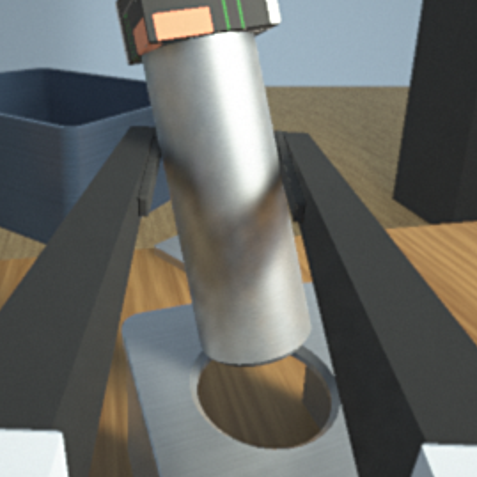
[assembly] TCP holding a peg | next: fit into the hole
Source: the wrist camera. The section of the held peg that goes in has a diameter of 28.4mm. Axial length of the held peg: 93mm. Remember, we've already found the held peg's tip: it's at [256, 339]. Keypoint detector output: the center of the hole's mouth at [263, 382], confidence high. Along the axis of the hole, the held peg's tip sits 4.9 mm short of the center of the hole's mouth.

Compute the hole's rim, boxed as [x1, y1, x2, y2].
[196, 336, 332, 441]
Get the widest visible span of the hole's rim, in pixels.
138
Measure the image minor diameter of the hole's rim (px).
102
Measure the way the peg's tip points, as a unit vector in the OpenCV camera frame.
[0.20, 0.98, 0.04]
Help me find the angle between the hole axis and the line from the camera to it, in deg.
48
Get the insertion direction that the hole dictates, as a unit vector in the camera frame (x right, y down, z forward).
[-0.04, 0.97, 0.26]
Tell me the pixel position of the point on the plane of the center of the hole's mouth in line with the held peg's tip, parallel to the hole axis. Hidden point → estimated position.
[255, 355]
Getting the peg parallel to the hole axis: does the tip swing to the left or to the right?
Left
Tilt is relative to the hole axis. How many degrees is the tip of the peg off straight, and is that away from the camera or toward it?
10°, toward the camera
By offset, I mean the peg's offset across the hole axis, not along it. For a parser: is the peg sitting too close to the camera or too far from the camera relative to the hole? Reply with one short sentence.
It is too far from the camera.
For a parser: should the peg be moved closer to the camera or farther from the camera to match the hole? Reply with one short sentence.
It should be moved closer to the camera.
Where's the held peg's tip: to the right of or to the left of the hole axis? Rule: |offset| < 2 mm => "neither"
Left
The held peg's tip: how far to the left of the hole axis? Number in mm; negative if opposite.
2.5
